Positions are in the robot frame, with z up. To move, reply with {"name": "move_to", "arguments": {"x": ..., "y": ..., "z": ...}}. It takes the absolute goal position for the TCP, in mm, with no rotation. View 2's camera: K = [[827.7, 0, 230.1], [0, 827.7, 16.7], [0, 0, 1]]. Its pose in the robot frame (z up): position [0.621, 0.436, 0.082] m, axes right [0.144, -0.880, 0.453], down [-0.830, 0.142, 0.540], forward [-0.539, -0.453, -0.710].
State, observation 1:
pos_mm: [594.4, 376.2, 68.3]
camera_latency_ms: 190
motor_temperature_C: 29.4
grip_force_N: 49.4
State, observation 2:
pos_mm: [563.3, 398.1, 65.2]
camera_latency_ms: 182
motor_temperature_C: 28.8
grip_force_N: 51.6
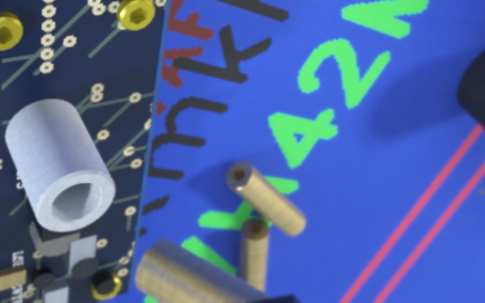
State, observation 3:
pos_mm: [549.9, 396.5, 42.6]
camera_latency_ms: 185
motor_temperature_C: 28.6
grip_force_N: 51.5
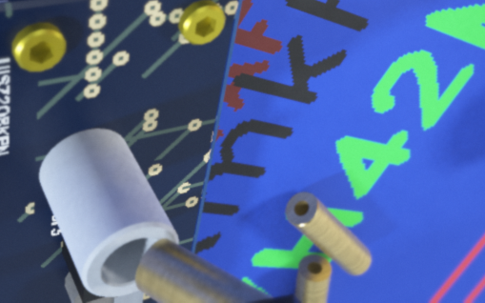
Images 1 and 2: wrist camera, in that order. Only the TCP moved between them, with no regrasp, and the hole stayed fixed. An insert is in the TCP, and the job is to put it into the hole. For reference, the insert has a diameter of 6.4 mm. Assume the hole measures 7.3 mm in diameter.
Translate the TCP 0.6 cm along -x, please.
{"name": "move_to", "arguments": {"x": 543.9, "y": 396.5, "z": 42.6}}

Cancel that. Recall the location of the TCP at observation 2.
[563.3, 398.1, 65.2]
